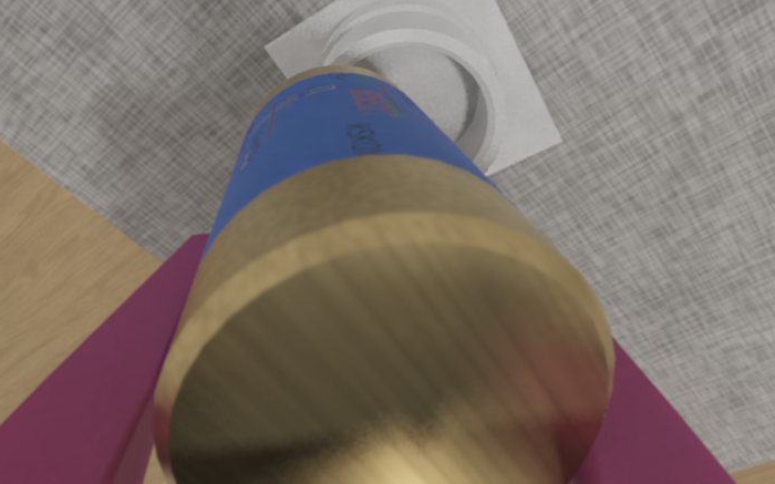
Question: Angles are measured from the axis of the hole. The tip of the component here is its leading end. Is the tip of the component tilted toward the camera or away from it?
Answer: away
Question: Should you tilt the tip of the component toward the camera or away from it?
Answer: toward
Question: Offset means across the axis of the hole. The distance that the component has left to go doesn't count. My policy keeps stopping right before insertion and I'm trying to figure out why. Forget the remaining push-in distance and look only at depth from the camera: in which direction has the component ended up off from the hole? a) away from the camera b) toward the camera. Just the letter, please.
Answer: b
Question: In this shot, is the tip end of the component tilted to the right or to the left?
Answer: It's tilted to the left.
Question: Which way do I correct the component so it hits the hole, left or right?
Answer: right
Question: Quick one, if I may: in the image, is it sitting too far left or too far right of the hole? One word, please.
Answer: left
